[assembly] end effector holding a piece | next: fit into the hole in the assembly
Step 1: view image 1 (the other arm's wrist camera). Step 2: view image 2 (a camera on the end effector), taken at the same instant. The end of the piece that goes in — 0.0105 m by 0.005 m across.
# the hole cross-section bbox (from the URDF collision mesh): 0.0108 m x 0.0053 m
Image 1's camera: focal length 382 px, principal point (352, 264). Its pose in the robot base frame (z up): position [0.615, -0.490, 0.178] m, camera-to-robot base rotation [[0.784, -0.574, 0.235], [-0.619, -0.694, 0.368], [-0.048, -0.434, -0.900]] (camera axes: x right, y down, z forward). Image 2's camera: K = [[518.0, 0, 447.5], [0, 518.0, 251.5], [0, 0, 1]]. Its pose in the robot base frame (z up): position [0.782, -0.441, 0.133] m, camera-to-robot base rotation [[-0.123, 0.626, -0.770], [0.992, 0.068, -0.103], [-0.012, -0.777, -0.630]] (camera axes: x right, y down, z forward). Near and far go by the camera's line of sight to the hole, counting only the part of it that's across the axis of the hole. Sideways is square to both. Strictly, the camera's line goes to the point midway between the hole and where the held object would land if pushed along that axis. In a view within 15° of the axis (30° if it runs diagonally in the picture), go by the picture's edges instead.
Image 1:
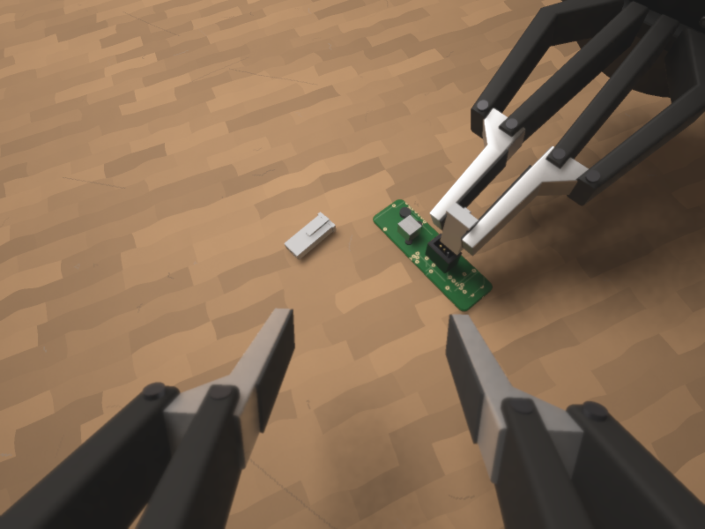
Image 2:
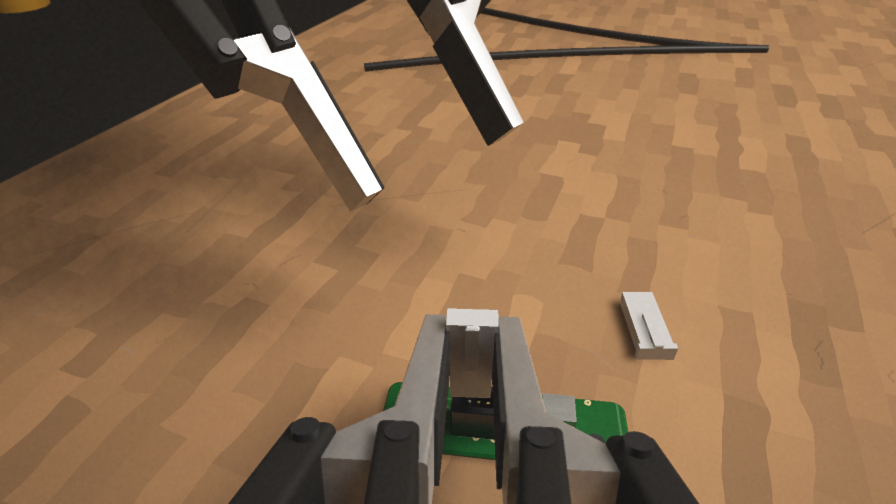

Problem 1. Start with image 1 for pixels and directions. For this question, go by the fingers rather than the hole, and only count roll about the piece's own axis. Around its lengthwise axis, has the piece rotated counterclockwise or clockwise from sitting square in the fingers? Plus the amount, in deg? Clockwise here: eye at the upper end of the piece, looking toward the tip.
Counterclockwise, 0.3°

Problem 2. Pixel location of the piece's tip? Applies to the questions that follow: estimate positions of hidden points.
(452, 244)

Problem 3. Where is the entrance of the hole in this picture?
(444, 247)

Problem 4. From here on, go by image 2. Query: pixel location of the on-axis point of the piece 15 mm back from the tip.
(471, 351)

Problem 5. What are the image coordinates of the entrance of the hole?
(479, 398)

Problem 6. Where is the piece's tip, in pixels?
(470, 390)

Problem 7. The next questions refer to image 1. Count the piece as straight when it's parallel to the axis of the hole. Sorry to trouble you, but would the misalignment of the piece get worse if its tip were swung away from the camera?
Yes

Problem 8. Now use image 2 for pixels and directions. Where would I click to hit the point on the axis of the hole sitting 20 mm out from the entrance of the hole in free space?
(481, 350)

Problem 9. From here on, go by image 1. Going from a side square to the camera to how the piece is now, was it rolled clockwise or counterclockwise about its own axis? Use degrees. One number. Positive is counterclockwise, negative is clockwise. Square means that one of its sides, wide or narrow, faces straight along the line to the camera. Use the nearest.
-25.3

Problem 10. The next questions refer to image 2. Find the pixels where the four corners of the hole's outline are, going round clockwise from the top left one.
(460, 388), (499, 392), (498, 409), (458, 405)

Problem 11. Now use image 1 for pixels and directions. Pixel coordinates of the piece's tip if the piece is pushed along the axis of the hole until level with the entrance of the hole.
(450, 249)

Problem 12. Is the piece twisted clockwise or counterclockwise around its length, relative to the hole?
Counterclockwise

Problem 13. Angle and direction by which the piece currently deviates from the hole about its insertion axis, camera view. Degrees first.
4.1° counterclockwise

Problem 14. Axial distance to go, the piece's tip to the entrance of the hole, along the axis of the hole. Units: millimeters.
4.9 mm

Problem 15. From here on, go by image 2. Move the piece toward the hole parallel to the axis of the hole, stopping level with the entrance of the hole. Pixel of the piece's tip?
(470, 401)

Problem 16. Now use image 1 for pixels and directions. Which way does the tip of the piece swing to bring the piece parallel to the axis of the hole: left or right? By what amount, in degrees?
Left, 1.2°

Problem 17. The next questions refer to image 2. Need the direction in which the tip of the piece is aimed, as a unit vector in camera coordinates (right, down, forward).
[0.01, 0.80, 0.60]

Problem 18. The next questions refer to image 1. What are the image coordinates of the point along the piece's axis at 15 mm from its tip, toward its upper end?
(457, 229)

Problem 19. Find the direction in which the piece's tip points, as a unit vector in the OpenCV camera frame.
[0.08, 0.41, 0.91]
